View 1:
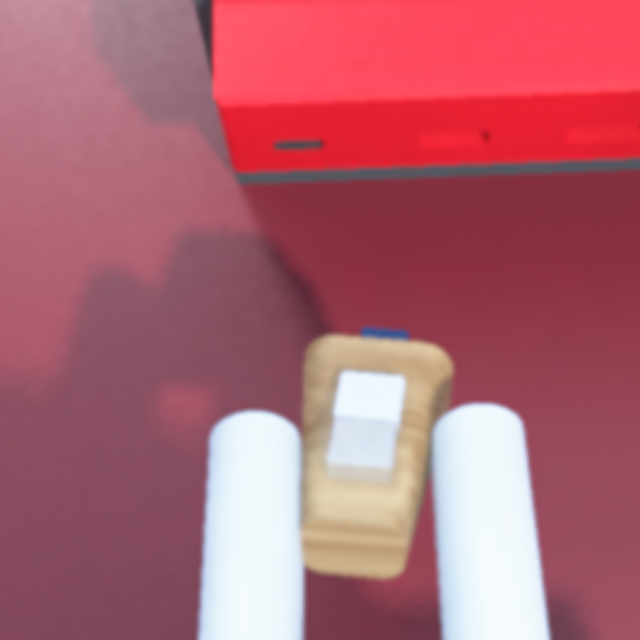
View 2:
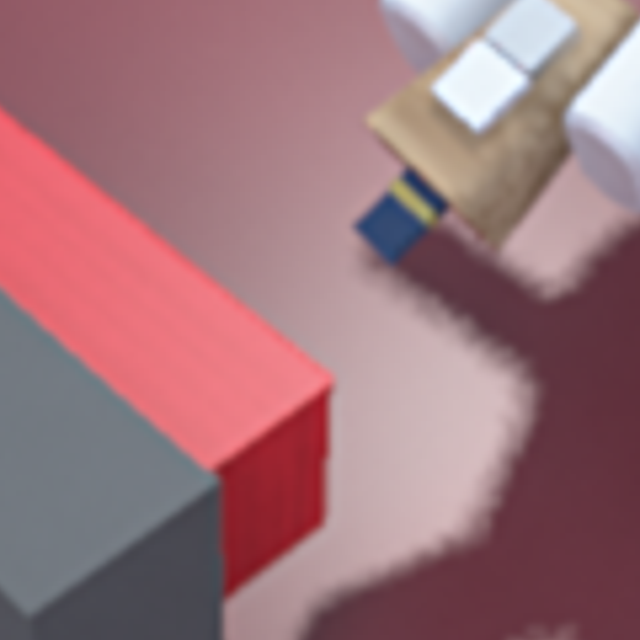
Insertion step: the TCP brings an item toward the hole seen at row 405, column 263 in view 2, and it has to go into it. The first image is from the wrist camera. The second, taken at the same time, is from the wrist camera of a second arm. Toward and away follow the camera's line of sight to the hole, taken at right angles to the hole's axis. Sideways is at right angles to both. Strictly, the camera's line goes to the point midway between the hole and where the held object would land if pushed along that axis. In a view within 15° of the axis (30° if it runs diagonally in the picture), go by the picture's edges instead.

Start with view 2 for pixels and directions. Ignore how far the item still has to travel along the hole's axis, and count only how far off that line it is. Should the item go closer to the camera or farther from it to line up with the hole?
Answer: Closer
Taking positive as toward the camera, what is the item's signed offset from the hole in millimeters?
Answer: -8 mm
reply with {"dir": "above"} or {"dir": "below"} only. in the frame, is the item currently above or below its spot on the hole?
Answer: {"dir": "above"}
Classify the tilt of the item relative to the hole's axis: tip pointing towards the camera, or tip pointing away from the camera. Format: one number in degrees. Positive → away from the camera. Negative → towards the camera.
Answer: 31
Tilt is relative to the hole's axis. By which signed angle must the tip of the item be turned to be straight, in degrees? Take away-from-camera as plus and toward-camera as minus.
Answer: -31°
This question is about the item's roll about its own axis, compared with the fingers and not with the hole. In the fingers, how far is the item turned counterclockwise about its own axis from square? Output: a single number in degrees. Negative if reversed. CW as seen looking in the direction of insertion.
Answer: -2
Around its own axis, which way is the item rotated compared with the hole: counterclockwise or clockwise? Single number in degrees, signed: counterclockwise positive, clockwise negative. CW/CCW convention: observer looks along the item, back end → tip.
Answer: 0
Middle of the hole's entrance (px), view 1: (298, 145)
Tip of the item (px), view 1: (385, 335)
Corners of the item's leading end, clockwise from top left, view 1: (361, 326), (409, 330), (408, 344), (361, 340)
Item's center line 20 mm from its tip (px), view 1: (365, 462)
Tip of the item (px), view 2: (370, 247)
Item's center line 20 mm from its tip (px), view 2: (523, 92)
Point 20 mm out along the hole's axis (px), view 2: (430, 283)
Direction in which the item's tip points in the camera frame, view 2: [-0.71, 0.71, -0.03]
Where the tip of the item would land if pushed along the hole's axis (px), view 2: (190, 372)
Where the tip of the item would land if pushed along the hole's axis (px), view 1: (378, 155)
